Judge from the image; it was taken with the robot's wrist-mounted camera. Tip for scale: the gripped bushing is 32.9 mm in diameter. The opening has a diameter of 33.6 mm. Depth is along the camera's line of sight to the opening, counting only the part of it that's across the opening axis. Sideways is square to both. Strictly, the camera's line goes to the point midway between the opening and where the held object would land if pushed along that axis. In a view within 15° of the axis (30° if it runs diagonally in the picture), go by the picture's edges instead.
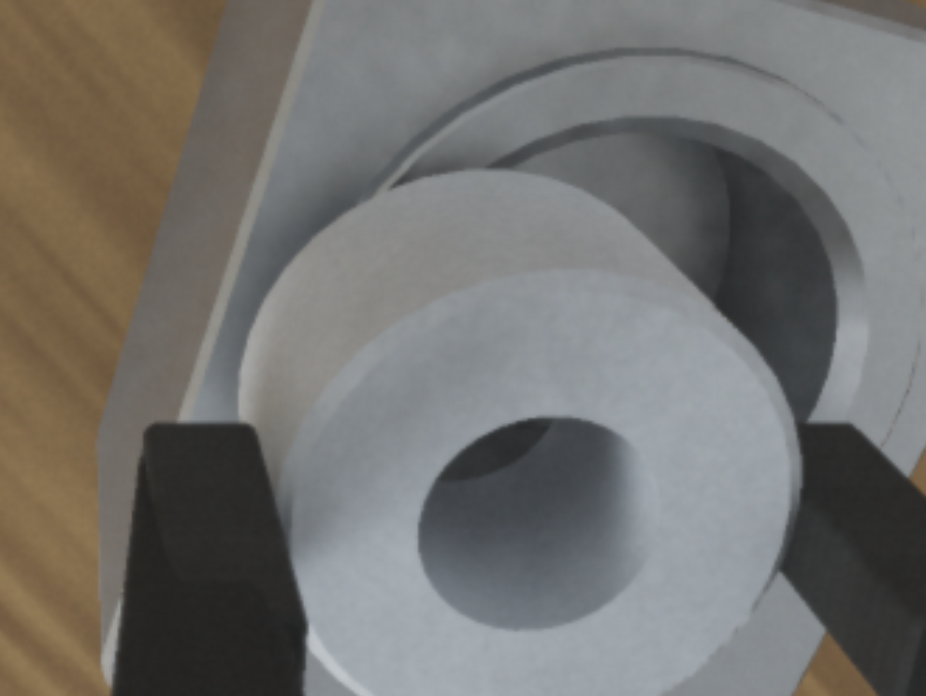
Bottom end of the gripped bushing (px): (462, 388)
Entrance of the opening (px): (613, 363)
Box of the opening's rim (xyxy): [386, 141, 845, 560]
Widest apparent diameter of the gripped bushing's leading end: 459 px
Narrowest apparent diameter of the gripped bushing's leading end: 400 px
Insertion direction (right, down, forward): [0.02, -0.45, 0.89]
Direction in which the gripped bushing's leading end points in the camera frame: [0.00, -0.45, 0.89]
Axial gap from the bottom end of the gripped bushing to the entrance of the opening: 2.1 mm
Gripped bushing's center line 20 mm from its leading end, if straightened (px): (522, 510)
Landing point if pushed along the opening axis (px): (456, 378)
